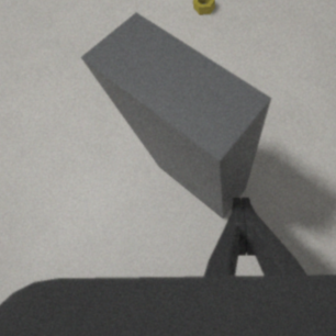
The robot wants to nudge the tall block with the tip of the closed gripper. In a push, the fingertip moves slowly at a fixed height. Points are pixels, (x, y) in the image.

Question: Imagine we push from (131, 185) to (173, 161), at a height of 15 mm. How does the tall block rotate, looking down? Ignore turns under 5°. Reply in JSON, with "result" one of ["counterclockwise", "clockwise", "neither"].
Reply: {"result": "clockwise"}
